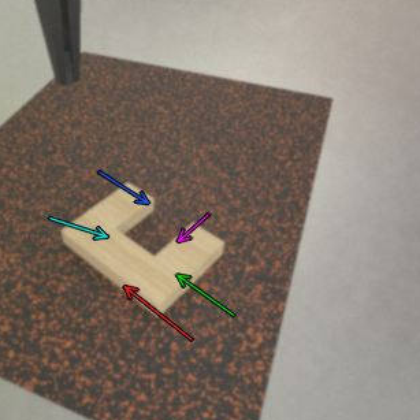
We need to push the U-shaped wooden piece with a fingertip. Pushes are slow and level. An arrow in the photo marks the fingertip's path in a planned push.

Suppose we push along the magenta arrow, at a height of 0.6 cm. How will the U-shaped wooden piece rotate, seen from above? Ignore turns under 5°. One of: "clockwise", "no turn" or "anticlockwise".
clockwise
